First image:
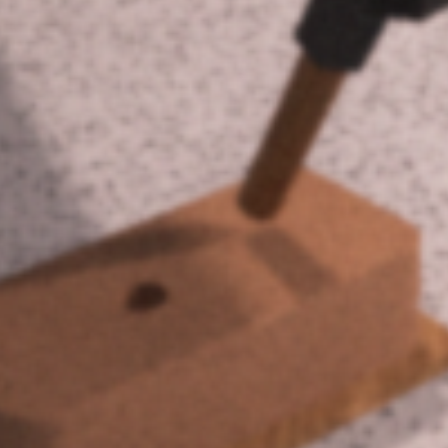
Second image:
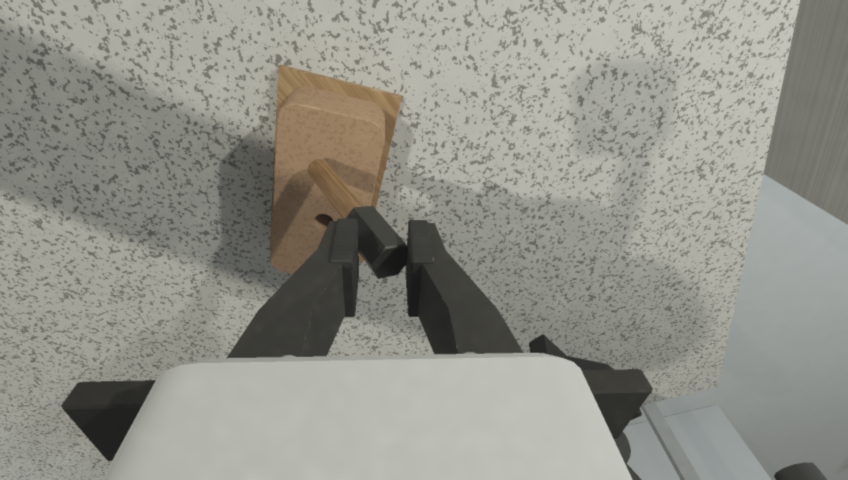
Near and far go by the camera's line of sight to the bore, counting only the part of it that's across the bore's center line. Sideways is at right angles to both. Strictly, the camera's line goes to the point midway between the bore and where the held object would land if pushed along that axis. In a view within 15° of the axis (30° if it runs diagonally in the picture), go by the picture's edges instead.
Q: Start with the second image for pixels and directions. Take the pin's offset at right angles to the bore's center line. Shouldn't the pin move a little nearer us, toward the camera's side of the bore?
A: No

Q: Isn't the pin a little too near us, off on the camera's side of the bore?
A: Yes

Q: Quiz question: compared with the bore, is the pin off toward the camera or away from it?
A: Toward it

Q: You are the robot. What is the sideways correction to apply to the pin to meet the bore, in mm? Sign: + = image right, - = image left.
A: +8.9 mm

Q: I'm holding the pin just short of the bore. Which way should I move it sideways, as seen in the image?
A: Right.

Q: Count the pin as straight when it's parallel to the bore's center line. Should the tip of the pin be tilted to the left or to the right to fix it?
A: The tip should be tilted to the right.
